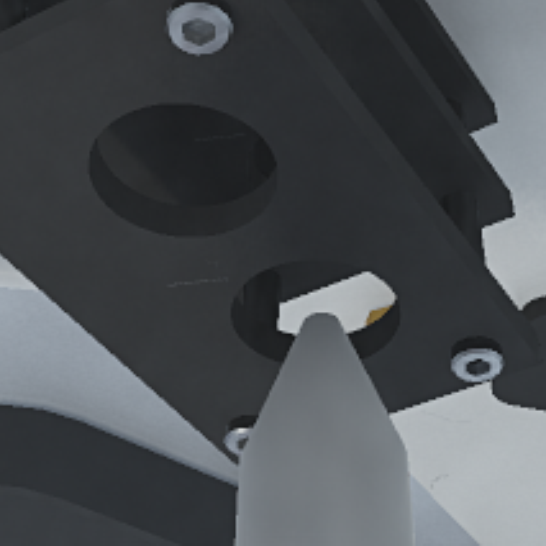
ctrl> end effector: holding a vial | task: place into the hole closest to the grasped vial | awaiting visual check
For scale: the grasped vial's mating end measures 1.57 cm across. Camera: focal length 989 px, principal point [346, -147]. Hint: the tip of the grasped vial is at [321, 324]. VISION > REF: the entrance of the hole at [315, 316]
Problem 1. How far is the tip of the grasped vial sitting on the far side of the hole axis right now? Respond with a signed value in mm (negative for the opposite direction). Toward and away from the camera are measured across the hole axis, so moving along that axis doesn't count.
-0.5
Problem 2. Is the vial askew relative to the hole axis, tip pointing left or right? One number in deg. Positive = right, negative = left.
-2.2
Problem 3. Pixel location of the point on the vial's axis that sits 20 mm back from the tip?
[325, 531]
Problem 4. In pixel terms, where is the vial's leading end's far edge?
[320, 335]
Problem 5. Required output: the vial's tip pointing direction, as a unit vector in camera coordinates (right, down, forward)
[-0.04, -0.51, 0.86]
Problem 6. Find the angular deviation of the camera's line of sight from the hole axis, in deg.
54.8 degrees
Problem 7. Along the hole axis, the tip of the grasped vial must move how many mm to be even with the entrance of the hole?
1.2 mm
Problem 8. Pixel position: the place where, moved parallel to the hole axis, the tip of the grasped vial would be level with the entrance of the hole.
[321, 313]
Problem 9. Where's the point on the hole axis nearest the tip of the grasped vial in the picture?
[315, 326]
